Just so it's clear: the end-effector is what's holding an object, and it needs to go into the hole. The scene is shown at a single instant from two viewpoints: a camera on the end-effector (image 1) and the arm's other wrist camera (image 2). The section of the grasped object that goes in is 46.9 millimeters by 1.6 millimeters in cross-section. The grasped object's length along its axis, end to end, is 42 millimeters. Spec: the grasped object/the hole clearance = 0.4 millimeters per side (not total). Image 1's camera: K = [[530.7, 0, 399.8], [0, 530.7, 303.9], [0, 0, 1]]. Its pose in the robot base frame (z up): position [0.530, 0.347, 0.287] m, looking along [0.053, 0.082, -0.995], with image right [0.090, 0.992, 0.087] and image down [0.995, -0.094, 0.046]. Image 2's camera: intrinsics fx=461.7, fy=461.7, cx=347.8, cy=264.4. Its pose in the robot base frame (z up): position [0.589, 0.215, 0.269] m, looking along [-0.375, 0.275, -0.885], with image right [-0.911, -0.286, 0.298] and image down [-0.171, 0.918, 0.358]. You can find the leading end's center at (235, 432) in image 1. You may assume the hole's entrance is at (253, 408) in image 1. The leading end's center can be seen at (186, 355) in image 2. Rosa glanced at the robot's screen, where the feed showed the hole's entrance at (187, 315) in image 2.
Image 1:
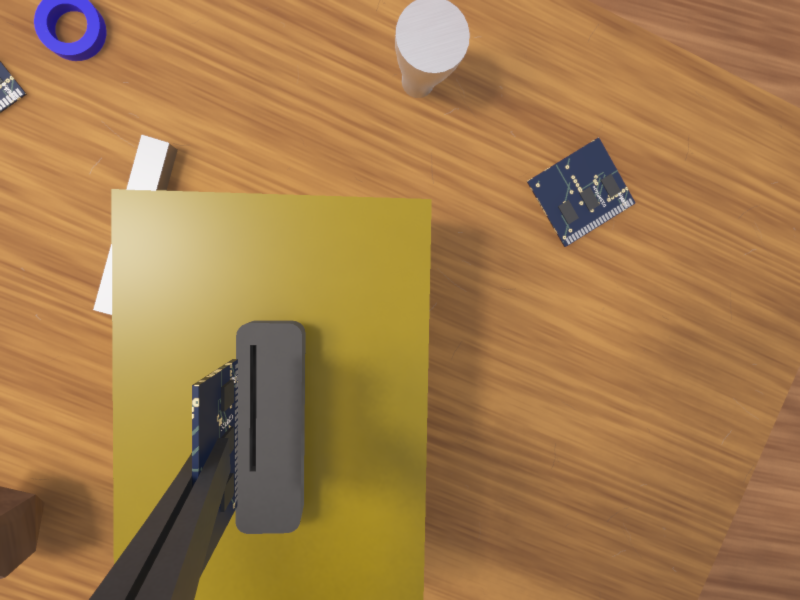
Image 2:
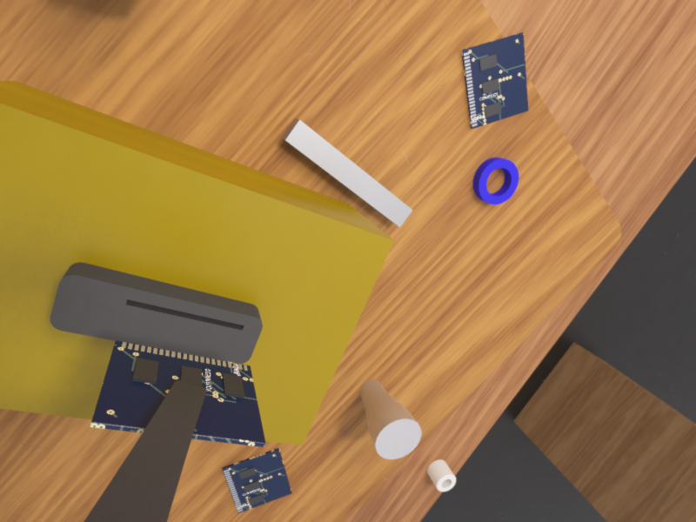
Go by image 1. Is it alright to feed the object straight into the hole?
Yes. It's lined up and straight, so guide it straight in.
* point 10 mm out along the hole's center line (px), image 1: (247, 415)
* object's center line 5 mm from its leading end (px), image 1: (231, 437)
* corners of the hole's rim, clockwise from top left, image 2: (127, 299), (244, 325), (242, 330), (125, 304)
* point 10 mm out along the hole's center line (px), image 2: (187, 327)
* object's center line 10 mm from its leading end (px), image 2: (185, 371)
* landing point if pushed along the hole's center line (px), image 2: (187, 316)
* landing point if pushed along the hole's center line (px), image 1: (253, 409)
